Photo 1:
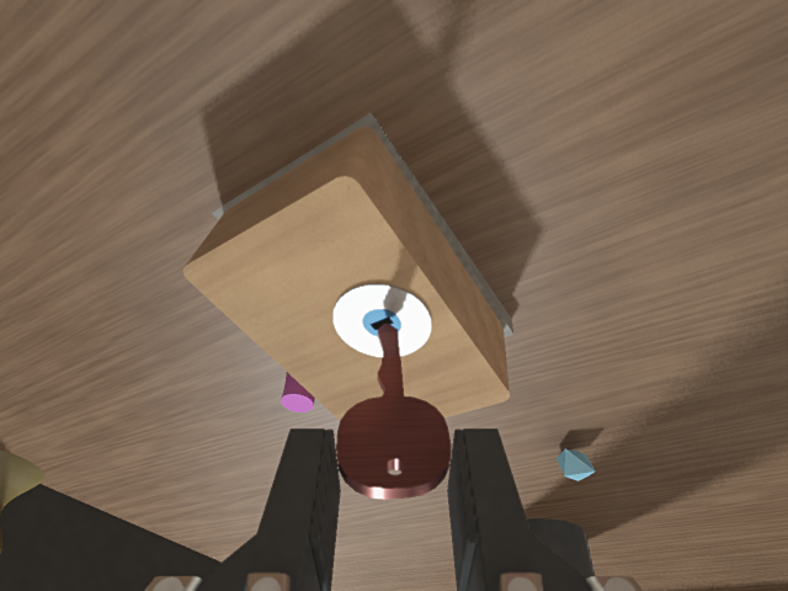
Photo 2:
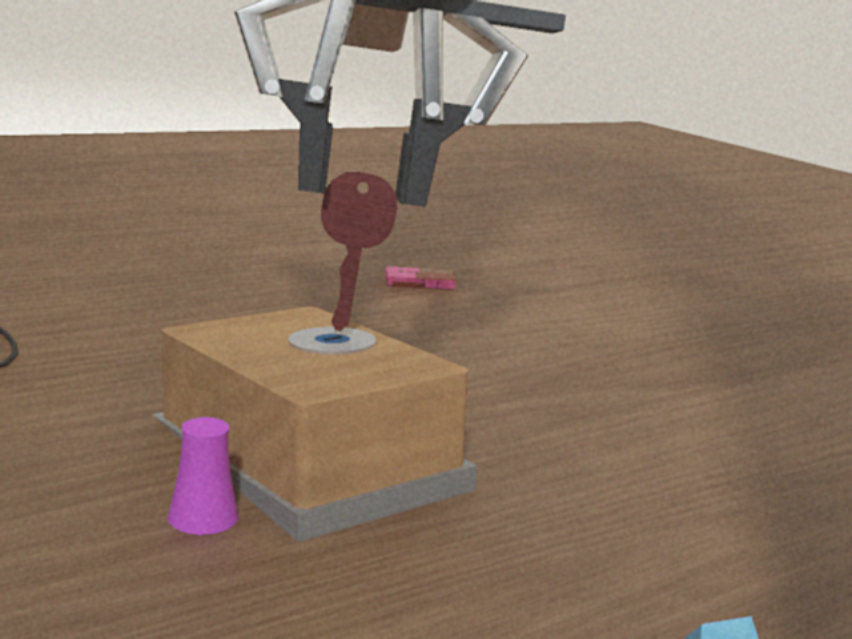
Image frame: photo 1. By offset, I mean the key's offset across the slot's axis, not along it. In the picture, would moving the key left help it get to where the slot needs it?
Yes

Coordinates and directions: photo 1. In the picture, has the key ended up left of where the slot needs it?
No

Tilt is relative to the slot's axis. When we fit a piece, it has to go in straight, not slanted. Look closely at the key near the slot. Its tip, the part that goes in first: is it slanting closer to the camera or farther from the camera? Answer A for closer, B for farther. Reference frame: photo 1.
B

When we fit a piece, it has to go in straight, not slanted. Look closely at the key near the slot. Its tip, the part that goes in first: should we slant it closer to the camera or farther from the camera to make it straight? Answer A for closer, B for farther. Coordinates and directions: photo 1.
A

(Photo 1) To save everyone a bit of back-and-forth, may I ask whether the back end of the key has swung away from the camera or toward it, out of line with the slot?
Toward

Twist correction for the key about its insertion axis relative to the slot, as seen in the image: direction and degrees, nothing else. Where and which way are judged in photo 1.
counterclockwise 32°

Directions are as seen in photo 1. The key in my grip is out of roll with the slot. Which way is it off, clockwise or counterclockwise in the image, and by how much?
Clockwise, by 32°.

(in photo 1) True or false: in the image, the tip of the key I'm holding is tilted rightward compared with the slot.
False

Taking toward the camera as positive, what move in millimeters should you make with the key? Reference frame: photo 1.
-1.4 mm
